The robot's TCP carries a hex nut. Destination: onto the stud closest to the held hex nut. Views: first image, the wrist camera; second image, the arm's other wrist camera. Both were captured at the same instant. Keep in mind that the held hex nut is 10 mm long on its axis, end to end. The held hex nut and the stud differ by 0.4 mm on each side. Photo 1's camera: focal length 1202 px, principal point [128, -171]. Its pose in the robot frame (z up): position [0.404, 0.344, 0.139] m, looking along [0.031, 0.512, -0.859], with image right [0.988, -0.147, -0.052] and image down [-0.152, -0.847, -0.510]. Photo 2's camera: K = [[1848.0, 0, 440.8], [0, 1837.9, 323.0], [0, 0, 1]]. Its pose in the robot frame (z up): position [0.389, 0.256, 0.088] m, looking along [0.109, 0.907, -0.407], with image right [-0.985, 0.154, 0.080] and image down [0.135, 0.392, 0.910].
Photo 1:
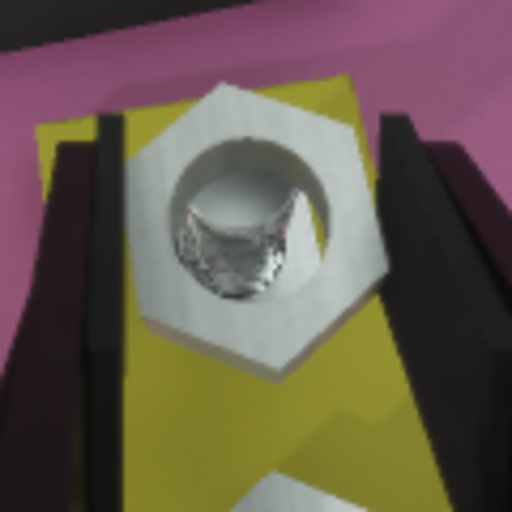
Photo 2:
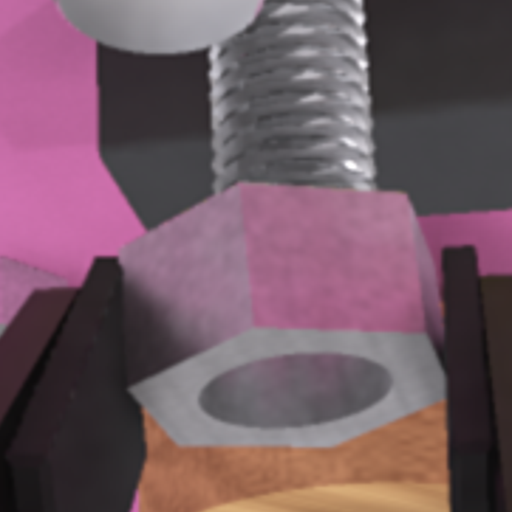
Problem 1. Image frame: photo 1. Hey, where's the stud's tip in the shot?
[236, 165]
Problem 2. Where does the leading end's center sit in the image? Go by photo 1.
[251, 245]
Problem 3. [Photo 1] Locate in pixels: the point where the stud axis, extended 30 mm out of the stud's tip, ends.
[248, 48]
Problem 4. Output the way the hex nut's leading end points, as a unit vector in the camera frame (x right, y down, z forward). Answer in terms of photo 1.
[0.10, 0.51, 0.85]
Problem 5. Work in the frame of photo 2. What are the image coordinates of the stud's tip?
[299, 262]
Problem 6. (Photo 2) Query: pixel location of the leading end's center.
[281, 253]
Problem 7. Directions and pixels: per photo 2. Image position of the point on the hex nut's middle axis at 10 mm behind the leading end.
[295, 389]
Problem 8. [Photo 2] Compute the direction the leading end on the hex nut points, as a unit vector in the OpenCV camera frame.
[-0.13, -0.91, 0.40]
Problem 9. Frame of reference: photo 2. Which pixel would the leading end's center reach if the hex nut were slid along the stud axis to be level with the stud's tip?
[279, 214]
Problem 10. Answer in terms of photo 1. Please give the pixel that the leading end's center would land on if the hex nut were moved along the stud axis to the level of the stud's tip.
[250, 252]
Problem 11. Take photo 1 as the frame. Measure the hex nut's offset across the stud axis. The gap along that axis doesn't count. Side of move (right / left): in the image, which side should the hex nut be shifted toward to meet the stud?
Left
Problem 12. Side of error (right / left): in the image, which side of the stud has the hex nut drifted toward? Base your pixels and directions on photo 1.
Right
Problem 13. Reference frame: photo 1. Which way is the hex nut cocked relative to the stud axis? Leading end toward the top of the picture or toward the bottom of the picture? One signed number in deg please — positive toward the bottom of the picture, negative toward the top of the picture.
0
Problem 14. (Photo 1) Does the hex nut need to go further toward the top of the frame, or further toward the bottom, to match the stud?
Further toward the top
